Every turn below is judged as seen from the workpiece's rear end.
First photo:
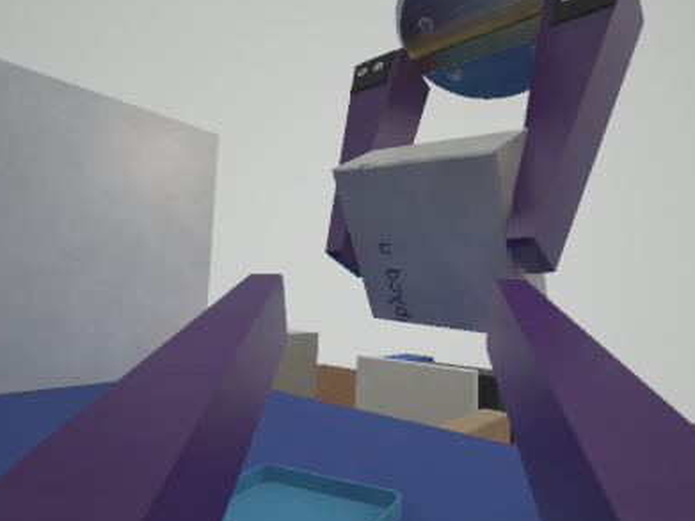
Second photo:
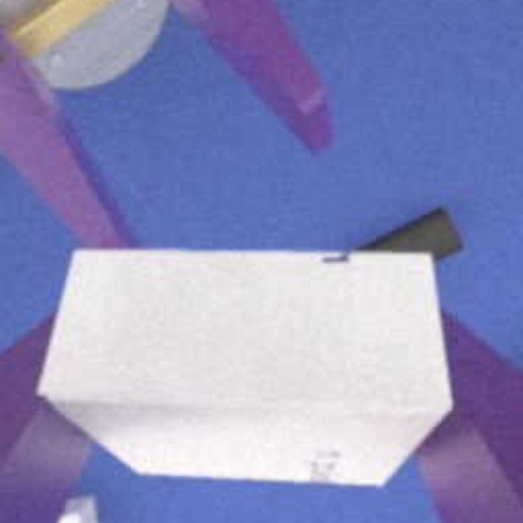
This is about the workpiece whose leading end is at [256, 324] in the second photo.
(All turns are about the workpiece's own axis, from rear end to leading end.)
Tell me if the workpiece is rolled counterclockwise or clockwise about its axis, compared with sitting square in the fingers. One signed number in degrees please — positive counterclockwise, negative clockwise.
4
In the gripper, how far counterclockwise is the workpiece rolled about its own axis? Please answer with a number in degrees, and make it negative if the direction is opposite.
4
